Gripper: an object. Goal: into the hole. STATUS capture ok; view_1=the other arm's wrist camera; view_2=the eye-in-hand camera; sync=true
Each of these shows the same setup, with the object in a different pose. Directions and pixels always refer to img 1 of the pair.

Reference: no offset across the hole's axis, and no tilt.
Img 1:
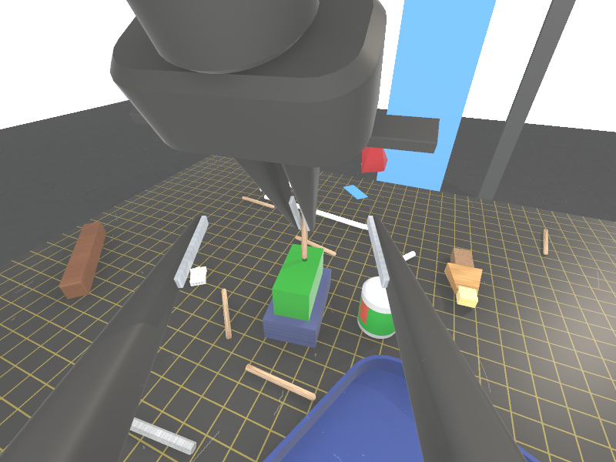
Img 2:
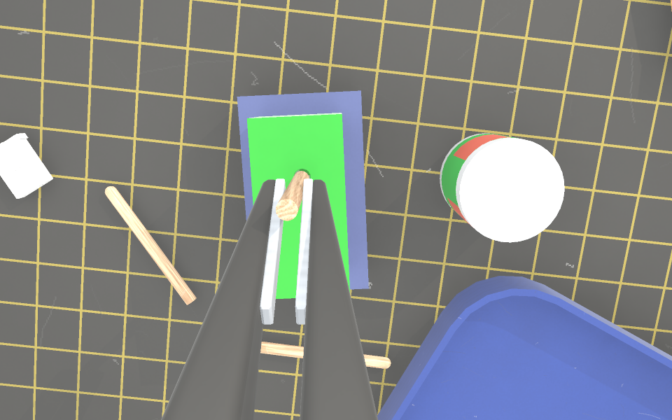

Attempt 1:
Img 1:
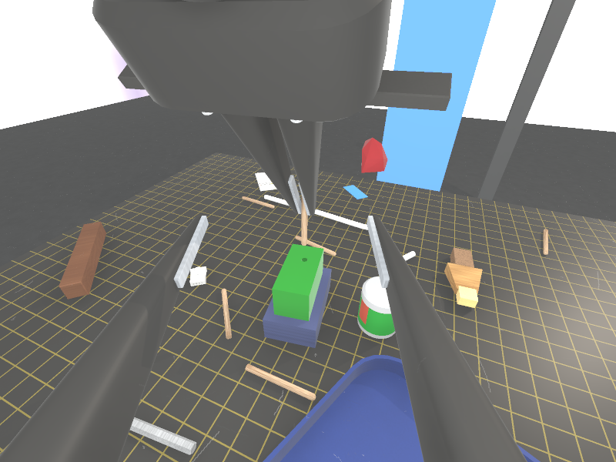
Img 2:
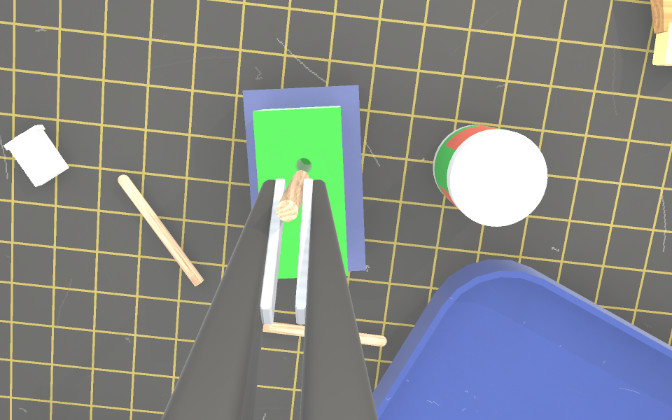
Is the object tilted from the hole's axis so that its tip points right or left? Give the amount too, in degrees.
0°
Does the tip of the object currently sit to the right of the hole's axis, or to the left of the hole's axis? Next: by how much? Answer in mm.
0 mm
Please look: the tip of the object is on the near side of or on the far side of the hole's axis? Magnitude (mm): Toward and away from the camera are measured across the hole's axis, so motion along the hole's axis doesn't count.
Near side, 1 mm
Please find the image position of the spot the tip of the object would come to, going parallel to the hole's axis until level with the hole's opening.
[304, 260]
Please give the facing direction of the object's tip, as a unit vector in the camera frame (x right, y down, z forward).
[-0.01, 0.82, 0.57]
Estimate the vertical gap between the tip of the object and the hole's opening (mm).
15 mm

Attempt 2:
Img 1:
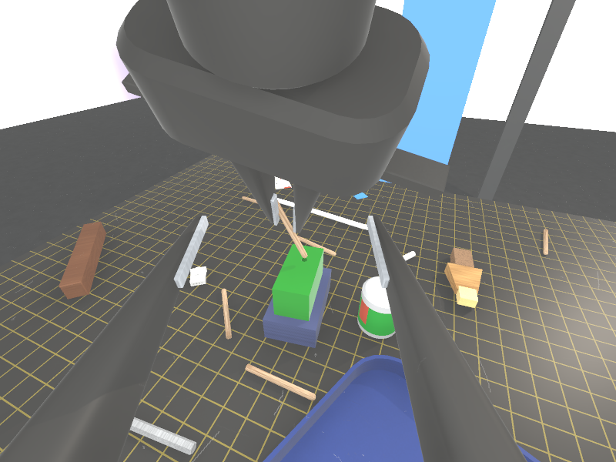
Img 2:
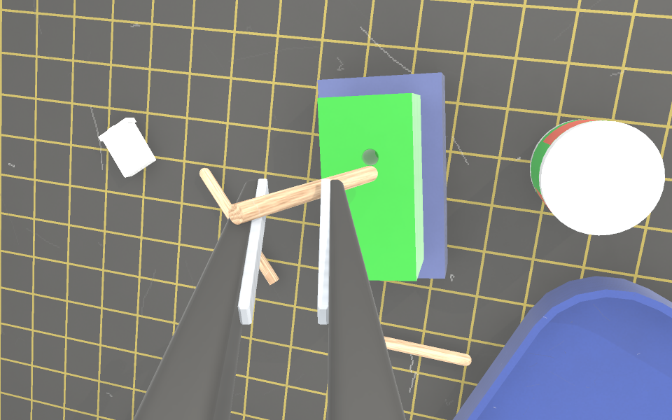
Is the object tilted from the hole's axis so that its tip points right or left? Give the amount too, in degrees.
Right, 24°
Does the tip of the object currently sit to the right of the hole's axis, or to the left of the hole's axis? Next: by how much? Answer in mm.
Right, 1 mm
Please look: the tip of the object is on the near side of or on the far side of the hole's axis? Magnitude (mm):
Near side, 4 mm
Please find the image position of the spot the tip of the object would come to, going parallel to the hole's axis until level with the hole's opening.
[305, 263]
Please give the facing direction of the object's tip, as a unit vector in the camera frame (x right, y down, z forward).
[0.40, 0.77, 0.50]
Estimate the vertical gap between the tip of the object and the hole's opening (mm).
6 mm

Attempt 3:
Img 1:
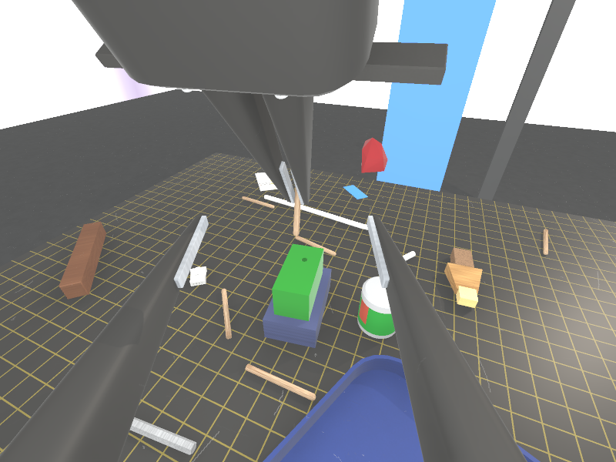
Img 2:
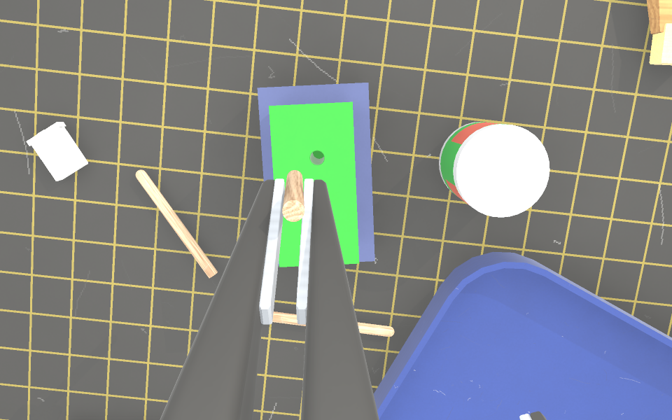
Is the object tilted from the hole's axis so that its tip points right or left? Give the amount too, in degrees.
Left, 3°
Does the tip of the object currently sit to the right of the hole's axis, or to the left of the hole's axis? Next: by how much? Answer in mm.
Left, 6 mm
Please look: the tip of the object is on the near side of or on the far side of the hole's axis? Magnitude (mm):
Near side, 1 mm
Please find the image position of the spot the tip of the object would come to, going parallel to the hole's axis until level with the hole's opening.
[296, 260]
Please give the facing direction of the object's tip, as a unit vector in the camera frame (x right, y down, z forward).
[-0.07, 0.80, 0.60]
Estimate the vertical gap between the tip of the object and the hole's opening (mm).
24 mm

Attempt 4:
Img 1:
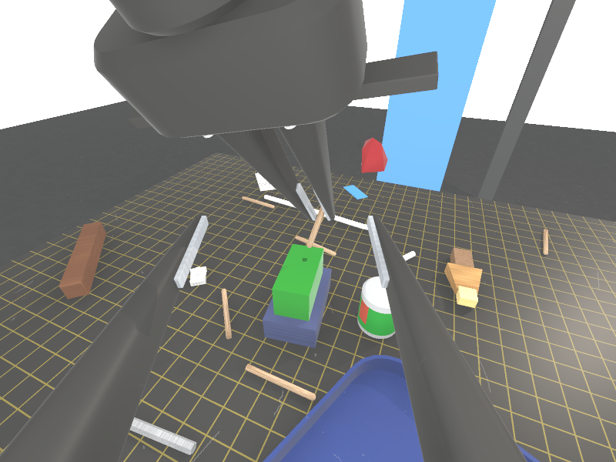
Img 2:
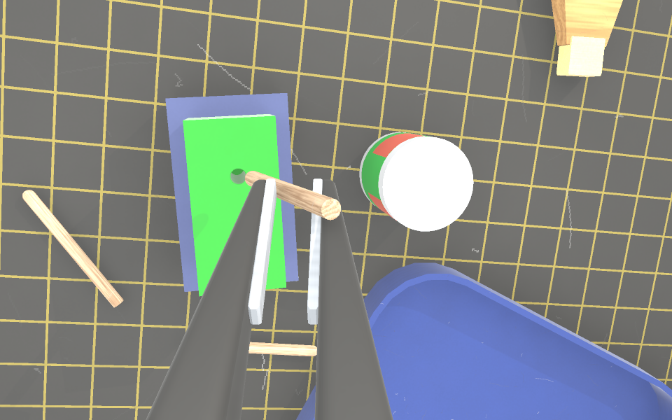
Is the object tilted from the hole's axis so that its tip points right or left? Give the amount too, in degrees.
Left, 15°
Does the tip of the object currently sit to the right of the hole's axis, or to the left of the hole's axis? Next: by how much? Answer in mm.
Right, 3 mm
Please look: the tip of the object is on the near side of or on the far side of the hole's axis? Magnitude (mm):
0 mm
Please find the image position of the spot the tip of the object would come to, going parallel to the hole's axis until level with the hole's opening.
[308, 259]
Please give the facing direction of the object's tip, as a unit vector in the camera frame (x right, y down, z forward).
[-0.26, 0.74, 0.62]
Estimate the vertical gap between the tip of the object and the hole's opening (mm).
12 mm
